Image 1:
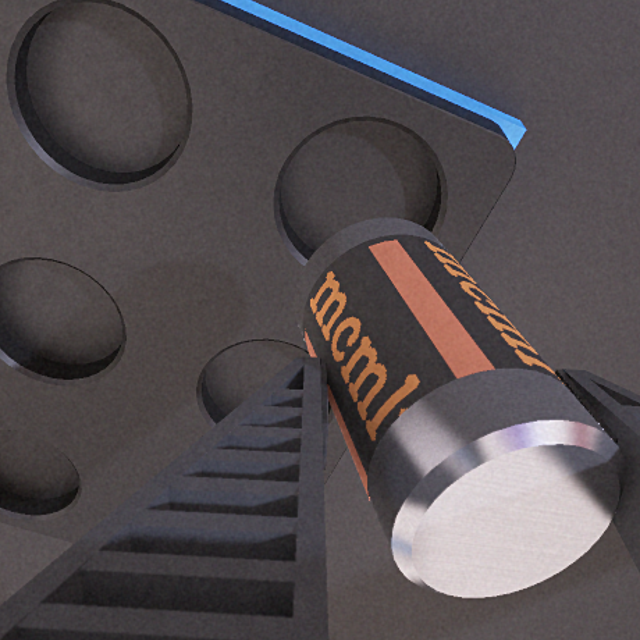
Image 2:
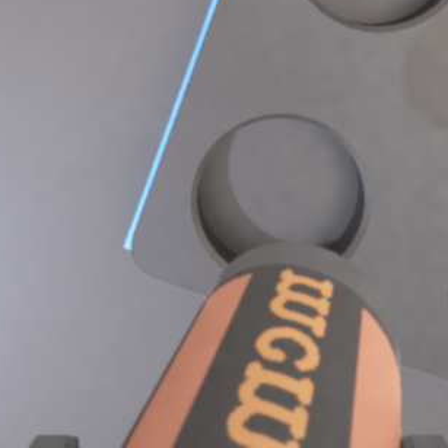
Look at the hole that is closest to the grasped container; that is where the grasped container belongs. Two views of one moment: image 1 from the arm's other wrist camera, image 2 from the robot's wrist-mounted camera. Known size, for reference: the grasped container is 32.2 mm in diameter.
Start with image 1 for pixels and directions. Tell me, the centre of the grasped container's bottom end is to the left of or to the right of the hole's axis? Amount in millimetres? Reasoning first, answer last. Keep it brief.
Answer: Leading end at (370, 290), hole at (359, 206)
Gap along the axis ≈ 49.7 mm
Pushed straight in, it lands at (361, 194)
Its miss has a component of 2.9 px to the right
Scale that way ≈ 3.93 px/mm
Offset = 2.9 / 3.93 = 0.7 mm
Answer: right, 0.7 mm

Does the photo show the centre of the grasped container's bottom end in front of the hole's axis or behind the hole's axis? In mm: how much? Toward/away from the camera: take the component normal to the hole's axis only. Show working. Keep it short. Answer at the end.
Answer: Image 1: leading end at (370, 290), hole at (359, 206)
Image 2: leading end at (300, 329), hole at (281, 202)
Let g be the gap along the axis, d the offset away from image 1's camera, and s the offset to the right in image 1
s ≈ 0.7 mm
In image 1 it looks 16.5 mm out along the axis: 0.39 g + 0.92 d = 16.5
In image 2 it looks 20.6 mm out along the axis: 0.36 g - 0.93 d - 0.01 s = 20.6
Solving: g = 49.4 mm, d = -3.0 mm
Answer: in front, 3.0 mm

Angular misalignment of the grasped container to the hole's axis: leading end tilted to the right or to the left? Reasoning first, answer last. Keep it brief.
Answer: Leading end at (370, 290)
50 mm back along its center line: (469, 452)
If it were straight, that would be at (386, 458)
The difference has a component of 84.5 px to the right
At about 6.99 px/mm, that's 84.5 / 6.99 = 12.1 mm
Its back end leans asin(12.1 / 50) = 14° that way, so its leading end points to the left
Answer: left

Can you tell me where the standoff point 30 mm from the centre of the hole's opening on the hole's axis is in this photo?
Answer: (364, 259)

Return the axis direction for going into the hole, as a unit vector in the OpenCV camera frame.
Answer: [0.06, -0.62, 0.79]

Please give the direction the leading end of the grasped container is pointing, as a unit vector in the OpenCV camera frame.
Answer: [-0.19, -0.60, 0.78]

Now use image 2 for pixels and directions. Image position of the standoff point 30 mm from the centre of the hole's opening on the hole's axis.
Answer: (291, 258)

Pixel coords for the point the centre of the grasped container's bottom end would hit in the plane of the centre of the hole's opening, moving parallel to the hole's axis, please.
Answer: (280, 214)
